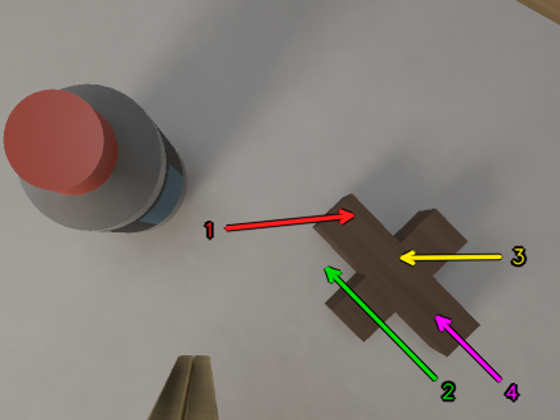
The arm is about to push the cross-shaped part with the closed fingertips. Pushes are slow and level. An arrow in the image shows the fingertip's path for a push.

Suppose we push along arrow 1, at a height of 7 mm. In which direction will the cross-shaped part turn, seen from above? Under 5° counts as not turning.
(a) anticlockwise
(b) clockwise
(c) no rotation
b
